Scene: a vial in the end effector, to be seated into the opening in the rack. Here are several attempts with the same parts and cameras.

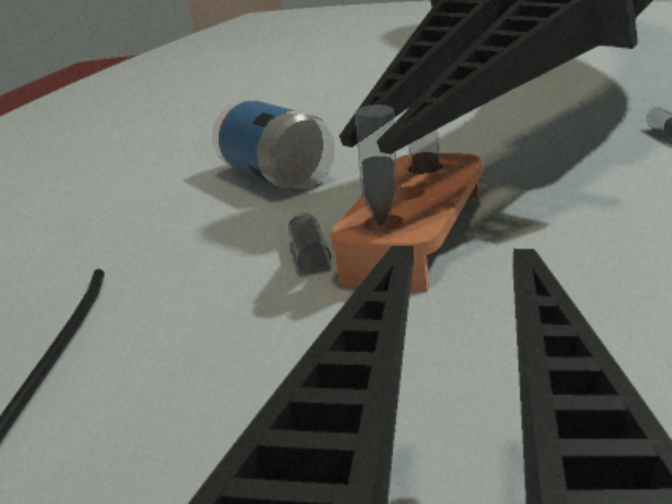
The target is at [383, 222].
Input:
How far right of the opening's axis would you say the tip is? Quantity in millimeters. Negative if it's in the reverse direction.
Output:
-1

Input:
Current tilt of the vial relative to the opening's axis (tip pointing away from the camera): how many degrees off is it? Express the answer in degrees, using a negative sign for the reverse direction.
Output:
3

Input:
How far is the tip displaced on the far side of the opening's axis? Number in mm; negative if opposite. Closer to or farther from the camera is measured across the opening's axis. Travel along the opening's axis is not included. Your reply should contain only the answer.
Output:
-2

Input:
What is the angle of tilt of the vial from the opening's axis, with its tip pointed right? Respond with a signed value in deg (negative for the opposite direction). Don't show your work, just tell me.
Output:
-3

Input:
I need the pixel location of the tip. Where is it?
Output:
[381, 225]

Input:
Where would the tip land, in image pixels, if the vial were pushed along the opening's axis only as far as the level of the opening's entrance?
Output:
[381, 225]

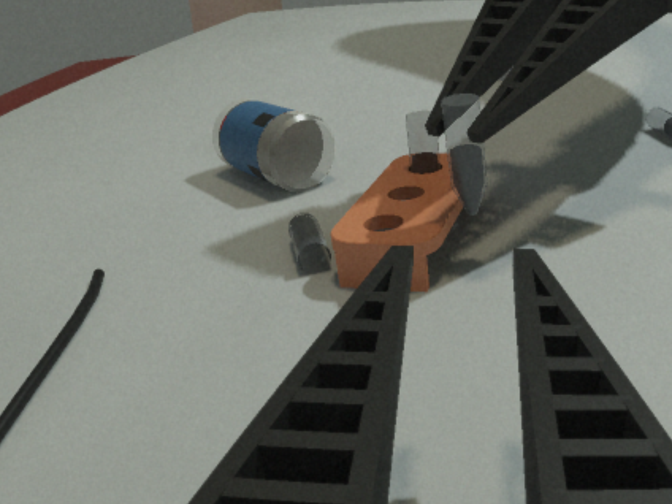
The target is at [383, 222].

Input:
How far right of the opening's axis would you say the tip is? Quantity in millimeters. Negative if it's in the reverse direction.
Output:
30

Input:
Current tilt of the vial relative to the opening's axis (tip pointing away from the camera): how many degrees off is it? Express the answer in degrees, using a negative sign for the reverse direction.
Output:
3

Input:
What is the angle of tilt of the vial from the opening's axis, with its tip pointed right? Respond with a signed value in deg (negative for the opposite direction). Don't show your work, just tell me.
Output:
2

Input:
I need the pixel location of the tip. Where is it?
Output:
[472, 213]

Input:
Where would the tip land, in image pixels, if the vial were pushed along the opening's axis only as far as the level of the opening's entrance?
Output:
[472, 217]

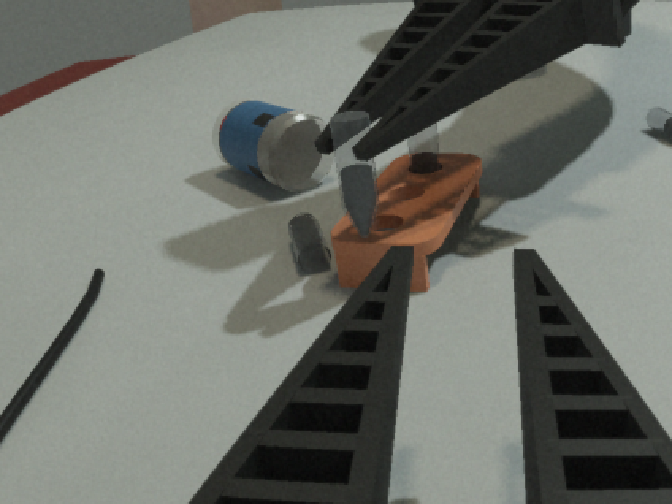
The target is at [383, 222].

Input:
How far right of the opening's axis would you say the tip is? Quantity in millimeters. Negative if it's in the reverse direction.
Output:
-7

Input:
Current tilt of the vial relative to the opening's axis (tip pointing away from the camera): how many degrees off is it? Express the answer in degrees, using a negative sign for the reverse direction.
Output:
0

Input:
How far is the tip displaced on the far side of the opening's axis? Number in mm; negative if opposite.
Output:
-12

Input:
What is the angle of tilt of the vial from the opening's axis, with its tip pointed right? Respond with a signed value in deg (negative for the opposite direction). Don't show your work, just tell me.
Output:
0

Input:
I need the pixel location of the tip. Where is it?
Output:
[365, 235]

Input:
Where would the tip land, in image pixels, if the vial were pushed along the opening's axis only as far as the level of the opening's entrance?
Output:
[365, 239]

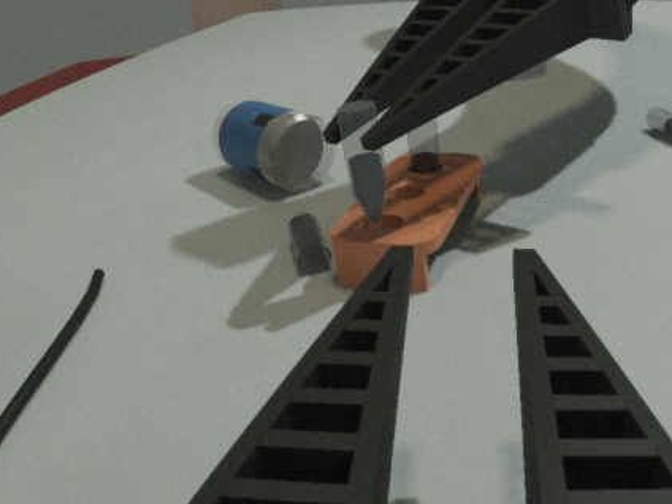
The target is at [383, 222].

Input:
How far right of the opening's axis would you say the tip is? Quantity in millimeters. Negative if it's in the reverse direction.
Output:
-2

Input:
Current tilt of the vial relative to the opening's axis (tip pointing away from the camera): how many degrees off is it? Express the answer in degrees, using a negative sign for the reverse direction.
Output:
1

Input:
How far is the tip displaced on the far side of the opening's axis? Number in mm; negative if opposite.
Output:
-8

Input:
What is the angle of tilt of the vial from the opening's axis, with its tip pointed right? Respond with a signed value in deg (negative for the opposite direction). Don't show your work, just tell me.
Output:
3

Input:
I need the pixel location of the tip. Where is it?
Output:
[376, 223]

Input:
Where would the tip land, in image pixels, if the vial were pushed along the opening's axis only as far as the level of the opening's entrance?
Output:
[377, 233]

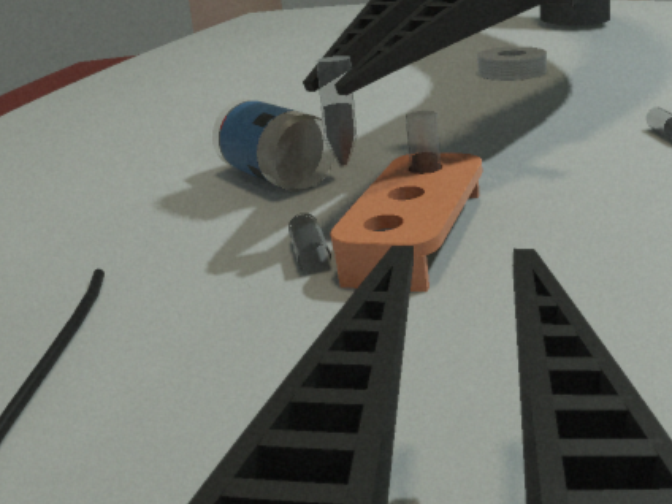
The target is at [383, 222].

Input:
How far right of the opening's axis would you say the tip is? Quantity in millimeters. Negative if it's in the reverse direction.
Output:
-11

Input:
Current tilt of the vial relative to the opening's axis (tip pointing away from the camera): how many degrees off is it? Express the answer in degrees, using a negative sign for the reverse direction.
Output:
-3

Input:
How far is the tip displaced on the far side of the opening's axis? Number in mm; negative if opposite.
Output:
30

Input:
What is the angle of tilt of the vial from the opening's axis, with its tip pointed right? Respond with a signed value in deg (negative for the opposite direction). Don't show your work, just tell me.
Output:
-1

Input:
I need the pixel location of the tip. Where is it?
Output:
[343, 166]

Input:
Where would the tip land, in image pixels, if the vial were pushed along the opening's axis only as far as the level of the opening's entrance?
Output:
[347, 195]

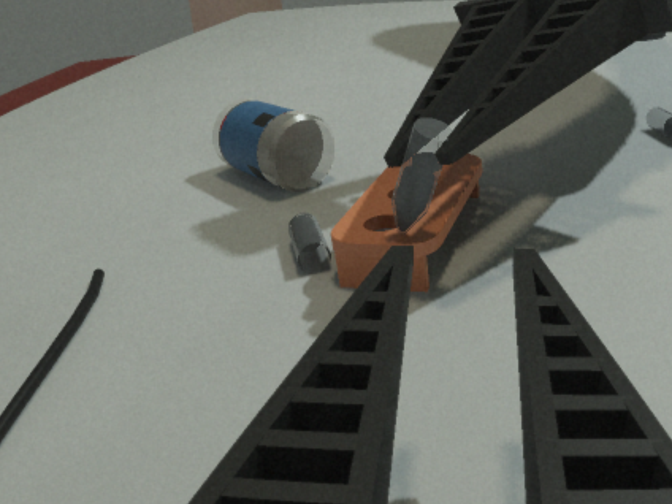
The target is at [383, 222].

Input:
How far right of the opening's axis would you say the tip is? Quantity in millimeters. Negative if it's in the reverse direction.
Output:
6

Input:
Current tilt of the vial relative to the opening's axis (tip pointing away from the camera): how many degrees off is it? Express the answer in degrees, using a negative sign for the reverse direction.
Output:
17

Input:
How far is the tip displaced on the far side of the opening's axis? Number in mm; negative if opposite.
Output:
-10

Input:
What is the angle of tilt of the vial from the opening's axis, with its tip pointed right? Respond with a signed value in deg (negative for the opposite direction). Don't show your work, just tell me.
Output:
-18

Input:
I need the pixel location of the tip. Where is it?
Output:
[401, 231]

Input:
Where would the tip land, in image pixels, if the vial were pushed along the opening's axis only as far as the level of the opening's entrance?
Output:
[401, 233]

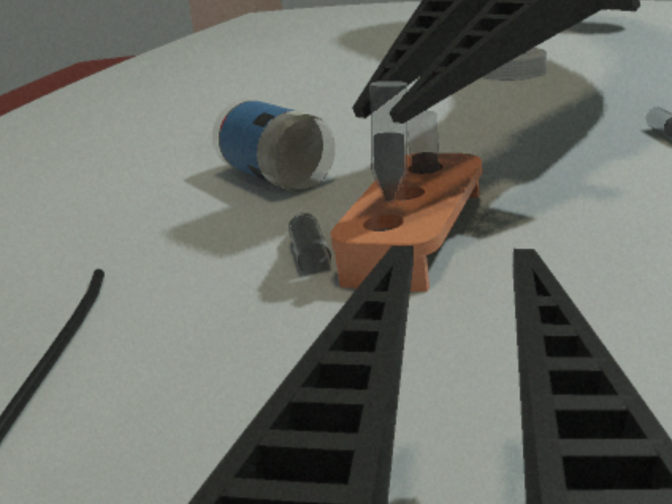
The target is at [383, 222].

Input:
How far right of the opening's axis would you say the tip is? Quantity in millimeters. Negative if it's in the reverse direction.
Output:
3

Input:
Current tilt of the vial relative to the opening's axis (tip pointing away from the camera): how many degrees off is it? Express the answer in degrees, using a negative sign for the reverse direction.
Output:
-5

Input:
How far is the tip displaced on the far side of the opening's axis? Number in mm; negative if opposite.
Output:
3

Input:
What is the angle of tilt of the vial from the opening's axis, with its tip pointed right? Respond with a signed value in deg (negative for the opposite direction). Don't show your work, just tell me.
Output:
-6

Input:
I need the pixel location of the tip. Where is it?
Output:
[389, 201]

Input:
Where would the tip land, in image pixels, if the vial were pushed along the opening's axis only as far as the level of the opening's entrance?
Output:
[391, 218]

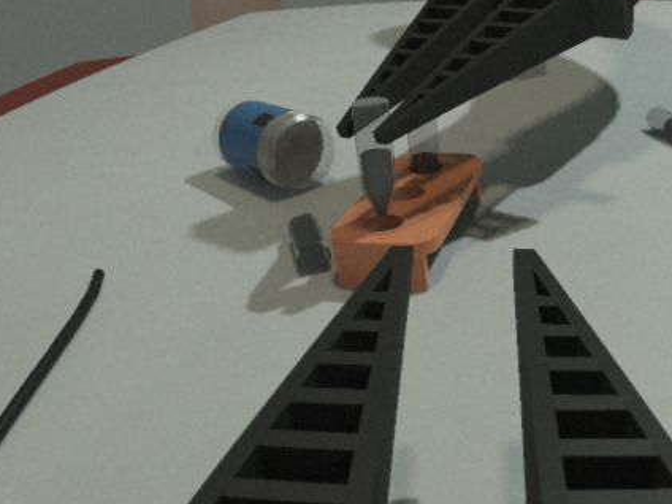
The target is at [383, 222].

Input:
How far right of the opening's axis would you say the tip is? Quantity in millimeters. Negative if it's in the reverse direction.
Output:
0

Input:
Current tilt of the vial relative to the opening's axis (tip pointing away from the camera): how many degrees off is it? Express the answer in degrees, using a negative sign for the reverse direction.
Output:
0

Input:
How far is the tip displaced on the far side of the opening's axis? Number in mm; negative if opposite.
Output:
0

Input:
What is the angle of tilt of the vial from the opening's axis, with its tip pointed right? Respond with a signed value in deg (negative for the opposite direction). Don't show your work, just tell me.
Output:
0

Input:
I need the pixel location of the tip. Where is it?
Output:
[382, 217]

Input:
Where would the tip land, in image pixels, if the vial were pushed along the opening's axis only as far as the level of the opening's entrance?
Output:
[383, 222]
